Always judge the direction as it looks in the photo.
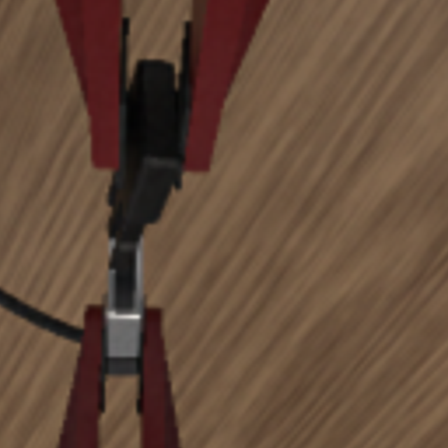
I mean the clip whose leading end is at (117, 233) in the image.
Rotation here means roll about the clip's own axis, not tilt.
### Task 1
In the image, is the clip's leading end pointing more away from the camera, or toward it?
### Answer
Away
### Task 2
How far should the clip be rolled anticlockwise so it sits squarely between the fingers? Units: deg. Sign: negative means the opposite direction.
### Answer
-4
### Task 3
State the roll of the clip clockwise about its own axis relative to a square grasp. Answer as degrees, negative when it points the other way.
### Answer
-4
